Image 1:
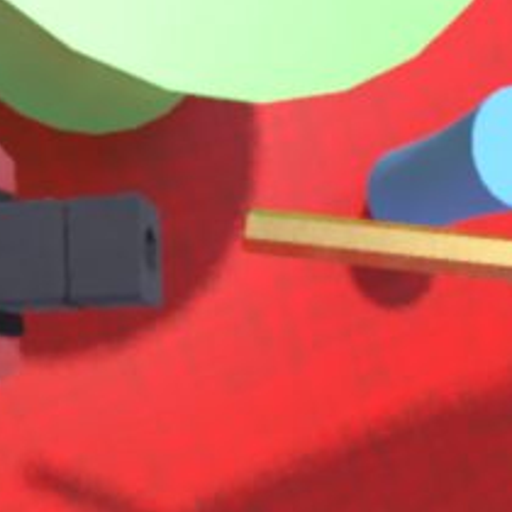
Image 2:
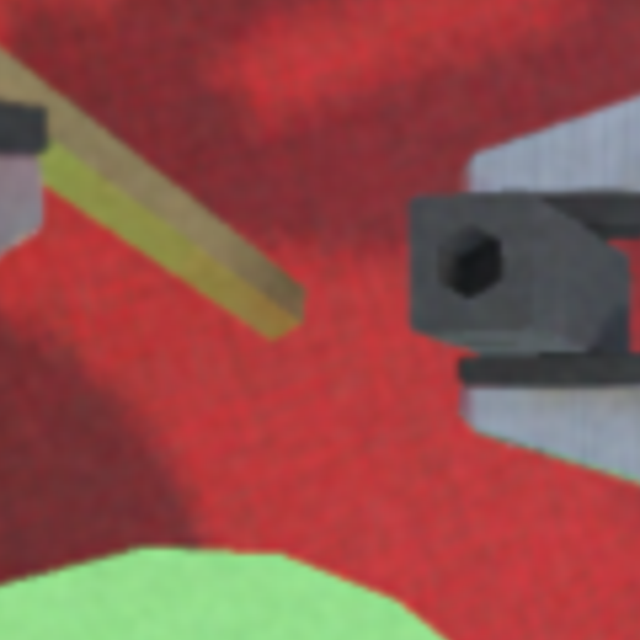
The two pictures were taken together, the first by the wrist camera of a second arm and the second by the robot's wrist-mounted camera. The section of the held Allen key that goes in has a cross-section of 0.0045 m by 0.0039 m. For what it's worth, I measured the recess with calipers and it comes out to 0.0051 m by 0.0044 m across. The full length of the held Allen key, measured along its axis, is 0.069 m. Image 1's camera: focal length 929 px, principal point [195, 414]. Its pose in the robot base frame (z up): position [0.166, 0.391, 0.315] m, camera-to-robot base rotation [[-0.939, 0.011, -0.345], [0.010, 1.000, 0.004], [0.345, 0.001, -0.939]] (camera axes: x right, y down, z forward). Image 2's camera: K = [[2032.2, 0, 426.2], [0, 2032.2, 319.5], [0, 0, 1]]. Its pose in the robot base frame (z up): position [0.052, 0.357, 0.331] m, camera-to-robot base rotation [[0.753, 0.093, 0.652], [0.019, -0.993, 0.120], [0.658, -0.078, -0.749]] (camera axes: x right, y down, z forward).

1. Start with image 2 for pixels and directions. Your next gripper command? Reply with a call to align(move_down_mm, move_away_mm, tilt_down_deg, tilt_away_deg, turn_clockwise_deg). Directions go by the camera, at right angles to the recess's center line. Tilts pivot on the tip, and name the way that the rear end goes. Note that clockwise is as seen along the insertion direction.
align(-7.0, -8.4, 9, -3, -3)
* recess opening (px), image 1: [150, 252]
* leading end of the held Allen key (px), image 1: [245, 230]
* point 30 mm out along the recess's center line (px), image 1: [497, 233]
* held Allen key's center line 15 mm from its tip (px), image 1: [398, 246]
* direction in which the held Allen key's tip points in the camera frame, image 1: [-0.97, -0.14, 0.18]
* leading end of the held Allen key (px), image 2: [277, 306]
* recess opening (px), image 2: [469, 261]
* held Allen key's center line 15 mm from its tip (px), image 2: [178, 233]
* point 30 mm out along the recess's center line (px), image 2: [298, 182]
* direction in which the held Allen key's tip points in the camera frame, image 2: [0.30, 0.27, 0.91]
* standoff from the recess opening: 7.4 mm
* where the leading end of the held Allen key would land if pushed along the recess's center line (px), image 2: [319, 319]
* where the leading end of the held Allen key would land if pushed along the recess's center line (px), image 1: [173, 234]
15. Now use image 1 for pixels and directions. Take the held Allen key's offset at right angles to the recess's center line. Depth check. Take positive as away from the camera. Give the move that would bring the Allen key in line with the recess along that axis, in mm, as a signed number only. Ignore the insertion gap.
-10.8
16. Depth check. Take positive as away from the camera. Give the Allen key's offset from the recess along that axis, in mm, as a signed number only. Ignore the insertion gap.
+10.8
